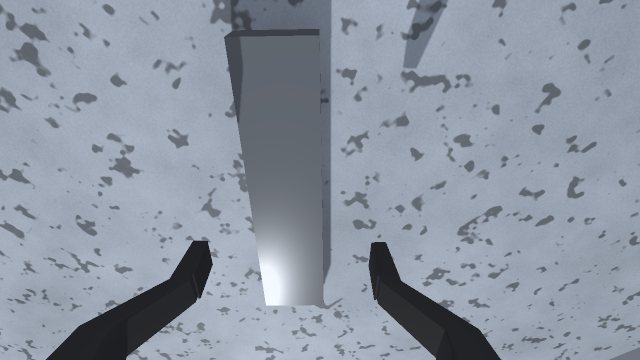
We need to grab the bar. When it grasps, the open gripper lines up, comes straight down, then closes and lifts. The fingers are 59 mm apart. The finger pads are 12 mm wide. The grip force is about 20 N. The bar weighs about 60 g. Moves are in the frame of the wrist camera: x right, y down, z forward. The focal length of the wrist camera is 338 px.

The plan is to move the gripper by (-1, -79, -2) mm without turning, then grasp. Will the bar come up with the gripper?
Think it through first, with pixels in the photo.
Open fingertips: (205, 36) and (367, 38)
Their height above the table: 7 mm
Way in: clear.
The fingers overlap it by 8 mm from their tips.
Width at the pads: 32 mm
Once gripped, the pads press on it head-on.
Weight: about 60 g
Center of mass: (287, 195), 69 mm horizontally from the middle of where it's gripped
The pads can hold that.
Answer: Yes.

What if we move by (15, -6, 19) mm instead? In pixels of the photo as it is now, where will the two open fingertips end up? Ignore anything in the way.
(259, 228) and (398, 229)

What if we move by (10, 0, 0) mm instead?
(238, 252) and (397, 254)
